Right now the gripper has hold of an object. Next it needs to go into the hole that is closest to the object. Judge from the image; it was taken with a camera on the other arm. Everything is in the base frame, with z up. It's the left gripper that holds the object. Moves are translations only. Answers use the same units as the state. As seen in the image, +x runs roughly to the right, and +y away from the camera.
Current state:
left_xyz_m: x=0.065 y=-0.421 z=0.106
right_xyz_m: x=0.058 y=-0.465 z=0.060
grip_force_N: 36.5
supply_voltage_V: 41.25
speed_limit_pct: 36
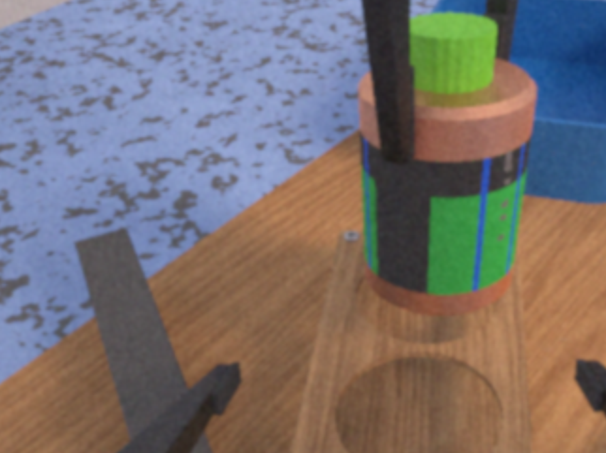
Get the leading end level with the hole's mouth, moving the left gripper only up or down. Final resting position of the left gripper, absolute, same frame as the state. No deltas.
x=0.065 y=-0.421 z=0.086
